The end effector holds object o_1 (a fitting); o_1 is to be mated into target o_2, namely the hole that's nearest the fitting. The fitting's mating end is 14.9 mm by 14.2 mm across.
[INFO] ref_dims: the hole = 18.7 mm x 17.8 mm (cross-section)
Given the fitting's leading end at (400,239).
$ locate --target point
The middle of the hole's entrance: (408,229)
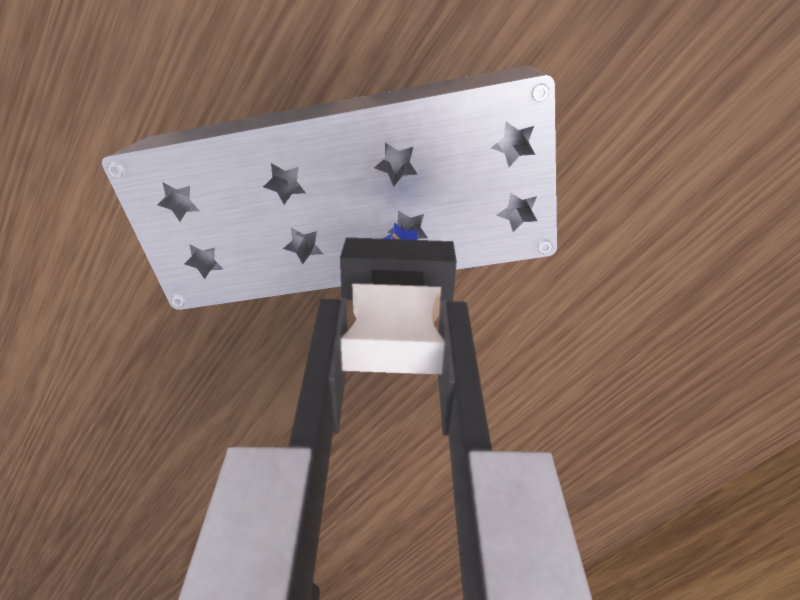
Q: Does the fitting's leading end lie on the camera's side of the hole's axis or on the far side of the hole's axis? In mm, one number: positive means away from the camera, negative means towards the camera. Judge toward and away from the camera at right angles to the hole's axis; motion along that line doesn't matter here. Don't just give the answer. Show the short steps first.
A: Tip at (400,239), hole at (408,229)
Gap along the axis ≈ 25.0 mm
Pushed straight in, it lands at (401,216)
Its miss has a component of 12.5 px towards the camera
Scale that way ≈ 2.15 px/mm
Offset = 12.5 / 2.15 = 5.8 mm
Answer: -5.8
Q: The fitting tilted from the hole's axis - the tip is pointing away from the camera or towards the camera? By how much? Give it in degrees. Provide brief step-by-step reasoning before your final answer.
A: Tip at (400,239)
50 mm back along its center line: (396,306)
If it were straight, that would be at (396,306)
The difference has a component of 0.2 px towards the camera
At about 2.81 px/mm, that's 0.2 / 2.81 = 0.1 mm
Its tail end leans asin(0.1 / 50) = 0° that way
Answer: 0°
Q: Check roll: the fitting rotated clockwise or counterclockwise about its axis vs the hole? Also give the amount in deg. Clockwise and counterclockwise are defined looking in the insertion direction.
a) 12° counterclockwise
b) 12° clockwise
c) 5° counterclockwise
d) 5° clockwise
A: b
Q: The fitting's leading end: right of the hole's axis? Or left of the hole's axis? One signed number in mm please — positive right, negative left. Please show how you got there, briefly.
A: Tip at (400,239), hole at (408,229)
Gap along the axis ≈ 25.0 mm
Pushed straight in, it lands at (401,216)
Its miss has a component of 7.2 px left
Scale that way ≈ 2.29 px/mm
Offset = 7.2 / 2.29 = 3.1 mm
Answer: -3.1
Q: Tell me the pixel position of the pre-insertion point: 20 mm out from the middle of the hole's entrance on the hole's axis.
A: (407,248)
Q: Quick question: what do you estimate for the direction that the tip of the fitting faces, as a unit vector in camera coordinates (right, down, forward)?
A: [0.03, -0.51, 0.86]
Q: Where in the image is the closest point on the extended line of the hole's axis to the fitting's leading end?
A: (407,253)
